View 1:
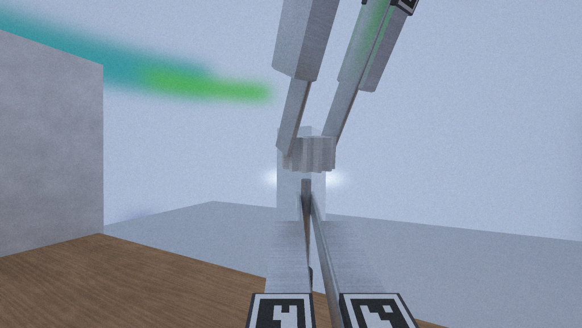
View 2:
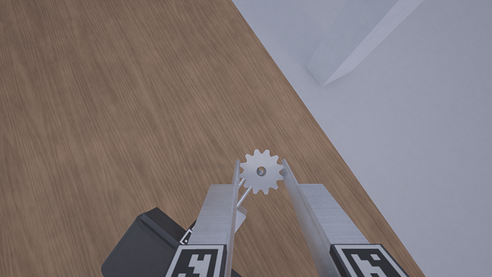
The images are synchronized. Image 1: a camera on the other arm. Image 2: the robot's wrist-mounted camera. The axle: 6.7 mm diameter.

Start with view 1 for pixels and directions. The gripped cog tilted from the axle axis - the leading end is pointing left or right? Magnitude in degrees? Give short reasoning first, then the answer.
Leading end at x=308, y=167
20 mm back along its center line: x=308, y=137
If it were straight, that would be at x=308, y=137
The difference has a component of 0.0 px left
At about 1.55 px/mm, that's 0.0 / 1.55 = 0.0 mm
Its back end leans asin(0.0 / 20) = 0° that way
Answer: 0°
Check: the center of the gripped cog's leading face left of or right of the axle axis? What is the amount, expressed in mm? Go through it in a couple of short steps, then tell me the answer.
Leading end at x=308, y=167, axle at x=306, y=179
Gap along the axis ≈ 7.6 mm
Pushed straight on, it lands at x=307, y=178
Its miss has a component of 1.5 px right
Scale that way ≈ 1.51 px/mm
Offset = 1.5 / 1.51 = 1.0 mm
Answer: Right, 1.0 mm
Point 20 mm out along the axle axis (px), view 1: x=307, y=149
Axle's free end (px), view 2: x=256, y=172
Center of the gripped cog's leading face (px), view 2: x=259, y=170
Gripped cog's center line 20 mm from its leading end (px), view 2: x=261, y=171
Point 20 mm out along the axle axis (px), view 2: x=257, y=173
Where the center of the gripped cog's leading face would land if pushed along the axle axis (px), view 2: x=259, y=170
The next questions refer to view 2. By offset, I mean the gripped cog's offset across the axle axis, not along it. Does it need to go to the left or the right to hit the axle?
left
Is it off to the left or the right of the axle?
right
